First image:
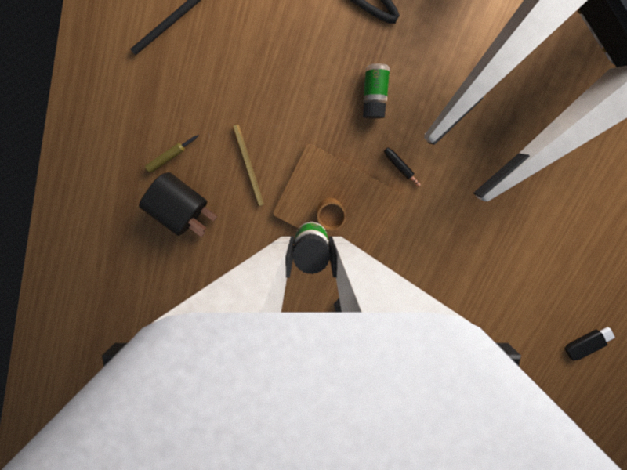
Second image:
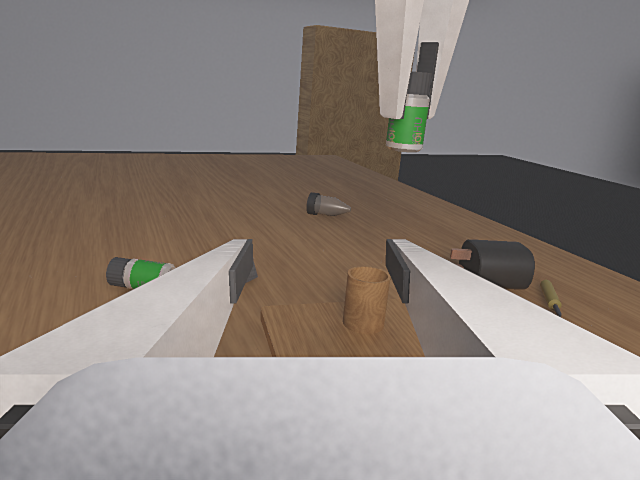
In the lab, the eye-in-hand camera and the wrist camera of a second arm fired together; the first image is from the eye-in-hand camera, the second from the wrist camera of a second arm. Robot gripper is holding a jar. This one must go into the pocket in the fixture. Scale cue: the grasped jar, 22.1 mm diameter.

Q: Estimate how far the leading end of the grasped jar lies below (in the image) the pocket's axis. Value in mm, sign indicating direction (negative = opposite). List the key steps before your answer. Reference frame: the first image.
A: Leading end at (311, 237), pocket at (331, 216)
Gap along the axis ≈ 77.1 mm
Pushed straight in, it lands at (311, 216)
Its miss has a component of 0.3 px toward the bottom of the picture
Scale that way ≈ 1.05 px/mm
Offset = 0.3 / 1.05 = 0.3 mm
=> 0.3
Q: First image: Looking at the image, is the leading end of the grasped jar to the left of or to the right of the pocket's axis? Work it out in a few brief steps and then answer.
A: Leading end at (311, 237), pocket at (331, 216)
Gap along the axis ≈ 77.1 mm
Pushed straight in, it lands at (311, 216)
Its miss has a component of 20.4 px to the left
Scale that way ≈ 1.06 px/mm
Offset = 20.4 / 1.06 = 19.2 mm
=> left
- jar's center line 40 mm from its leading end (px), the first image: (311, 254)
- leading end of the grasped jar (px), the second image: (403, 149)
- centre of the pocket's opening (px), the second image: (369, 274)
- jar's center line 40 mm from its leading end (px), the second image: (412, 80)
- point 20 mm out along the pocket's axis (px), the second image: (372, 244)
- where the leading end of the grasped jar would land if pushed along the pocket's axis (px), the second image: (388, 267)
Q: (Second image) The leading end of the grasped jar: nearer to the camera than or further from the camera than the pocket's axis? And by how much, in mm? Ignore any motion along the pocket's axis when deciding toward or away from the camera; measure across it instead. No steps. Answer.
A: further, 15.4 mm
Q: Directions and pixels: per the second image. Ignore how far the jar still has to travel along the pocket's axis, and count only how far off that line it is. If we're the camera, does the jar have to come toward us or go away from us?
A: toward us
